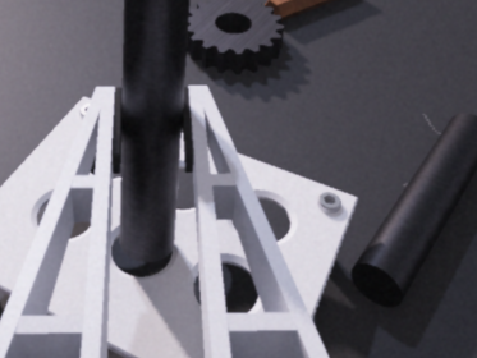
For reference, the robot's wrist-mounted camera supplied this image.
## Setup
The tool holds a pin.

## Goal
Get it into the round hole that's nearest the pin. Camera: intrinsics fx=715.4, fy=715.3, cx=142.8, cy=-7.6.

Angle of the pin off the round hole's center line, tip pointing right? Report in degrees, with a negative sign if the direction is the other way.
-3
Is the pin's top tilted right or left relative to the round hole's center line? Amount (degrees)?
Right, 3 degrees
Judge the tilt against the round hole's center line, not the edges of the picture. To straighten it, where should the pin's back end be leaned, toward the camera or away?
It should be leaned toward the camera.
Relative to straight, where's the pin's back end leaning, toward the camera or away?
It's leaning away from the camera.
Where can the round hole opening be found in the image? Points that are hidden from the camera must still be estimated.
x=141, y=247
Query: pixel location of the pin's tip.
x=147, y=240
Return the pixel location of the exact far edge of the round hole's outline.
x=140, y=222
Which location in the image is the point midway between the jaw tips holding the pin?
x=151, y=96
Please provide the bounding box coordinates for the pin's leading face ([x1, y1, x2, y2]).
[119, 221, 174, 261]
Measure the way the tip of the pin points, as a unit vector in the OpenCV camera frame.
[-0.03, 0.90, 0.43]
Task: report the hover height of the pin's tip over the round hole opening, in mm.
2.0 mm
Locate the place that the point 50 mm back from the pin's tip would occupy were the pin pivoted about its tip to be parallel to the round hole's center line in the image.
x=142, y=63
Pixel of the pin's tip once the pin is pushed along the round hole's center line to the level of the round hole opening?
x=147, y=246
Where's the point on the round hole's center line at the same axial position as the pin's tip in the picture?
x=141, y=241
